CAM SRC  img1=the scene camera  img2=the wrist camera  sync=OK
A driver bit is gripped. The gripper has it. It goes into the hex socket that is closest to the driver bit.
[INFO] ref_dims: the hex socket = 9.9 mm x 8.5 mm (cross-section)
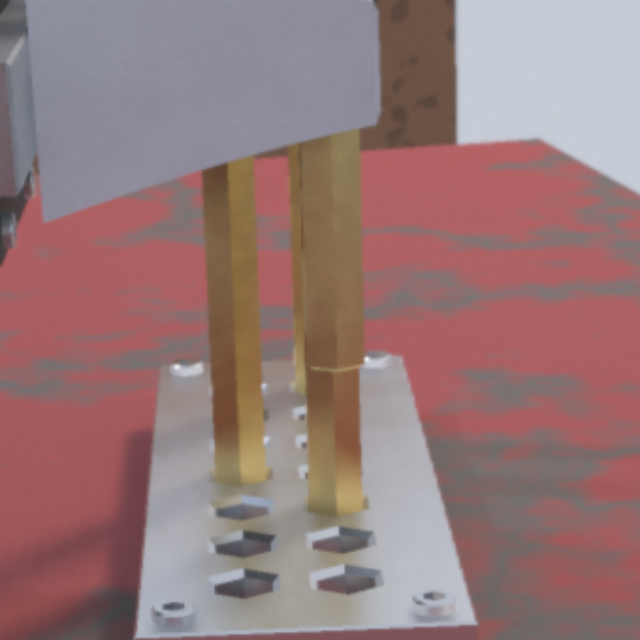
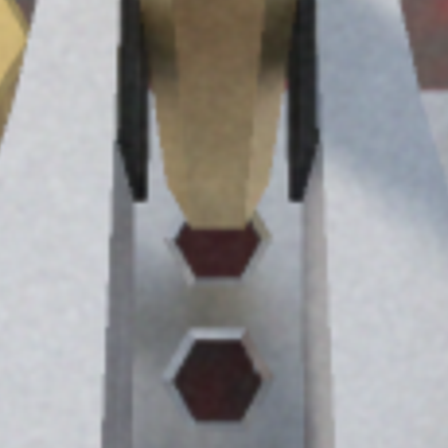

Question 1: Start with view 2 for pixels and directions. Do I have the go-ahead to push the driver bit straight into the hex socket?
Yes. It's lined up and straight, so guide it straight in.
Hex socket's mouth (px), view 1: (340, 539)
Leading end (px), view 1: (335, 364)
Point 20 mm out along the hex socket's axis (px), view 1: (337, 413)
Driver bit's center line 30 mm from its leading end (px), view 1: (330, 162)
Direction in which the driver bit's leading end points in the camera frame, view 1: [0.04, 0.94, 0.33]
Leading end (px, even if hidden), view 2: (217, 185)
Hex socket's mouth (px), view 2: (217, 238)
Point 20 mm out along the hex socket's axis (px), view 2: (217, 201)
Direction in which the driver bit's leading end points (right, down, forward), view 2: [0.00, 0.39, 0.92]
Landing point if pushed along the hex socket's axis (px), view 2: (217, 238)
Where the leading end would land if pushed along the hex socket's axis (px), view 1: (340, 539)
